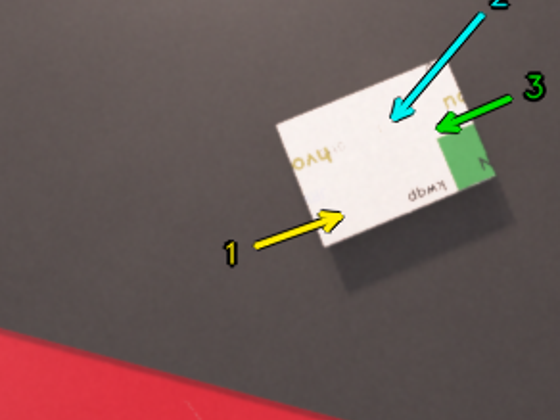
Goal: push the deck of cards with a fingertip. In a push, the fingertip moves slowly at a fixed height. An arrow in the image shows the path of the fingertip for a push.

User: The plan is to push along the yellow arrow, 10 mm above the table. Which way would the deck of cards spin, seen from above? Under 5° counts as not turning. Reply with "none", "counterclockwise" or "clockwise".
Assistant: counterclockwise
